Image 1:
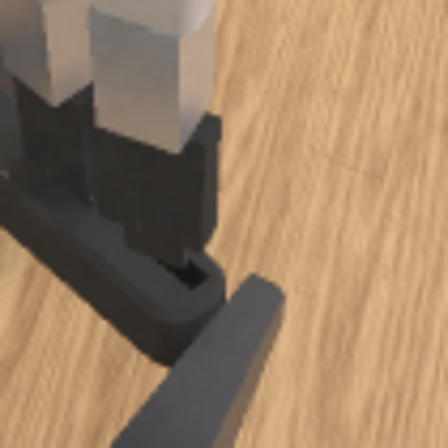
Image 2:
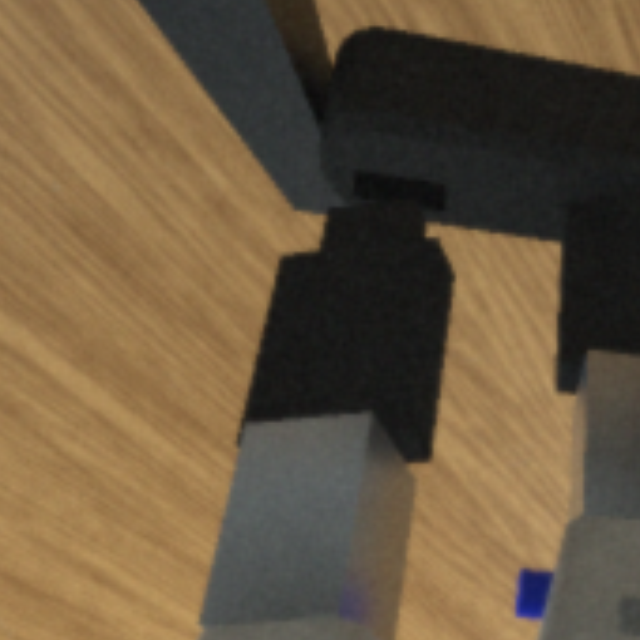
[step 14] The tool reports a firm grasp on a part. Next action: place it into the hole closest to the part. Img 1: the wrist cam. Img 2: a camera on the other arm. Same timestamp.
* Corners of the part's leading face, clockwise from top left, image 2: (330, 207), (414, 197), (425, 221), (343, 231)
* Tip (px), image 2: (378, 214)
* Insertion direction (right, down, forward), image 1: [0.01, 0.56, 0.83]
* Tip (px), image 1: (158, 251)
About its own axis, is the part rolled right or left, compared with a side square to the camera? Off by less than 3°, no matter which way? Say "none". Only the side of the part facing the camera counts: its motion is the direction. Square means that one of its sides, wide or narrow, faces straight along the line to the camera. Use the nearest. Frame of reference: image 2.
Left
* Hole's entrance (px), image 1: (178, 264)
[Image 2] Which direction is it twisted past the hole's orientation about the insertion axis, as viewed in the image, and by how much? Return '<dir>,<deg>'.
counterclockwise,22
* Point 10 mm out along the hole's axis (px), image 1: (178, 227)
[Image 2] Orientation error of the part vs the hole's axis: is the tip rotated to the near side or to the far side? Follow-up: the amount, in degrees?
1° to the far side
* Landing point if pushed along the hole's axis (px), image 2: (387, 152)
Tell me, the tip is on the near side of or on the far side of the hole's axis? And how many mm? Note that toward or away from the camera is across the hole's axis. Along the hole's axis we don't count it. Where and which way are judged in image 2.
5 mm to the near side
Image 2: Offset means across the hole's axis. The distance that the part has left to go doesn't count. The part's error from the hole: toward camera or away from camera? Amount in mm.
Toward camera, 5 mm.
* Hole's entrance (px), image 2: (398, 190)
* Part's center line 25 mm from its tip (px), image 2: (345, 391)
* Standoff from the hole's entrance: 10 mm
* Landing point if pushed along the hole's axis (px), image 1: (159, 287)
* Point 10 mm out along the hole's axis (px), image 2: (390, 252)
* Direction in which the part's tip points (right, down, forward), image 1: [0.01, 0.53, 0.85]
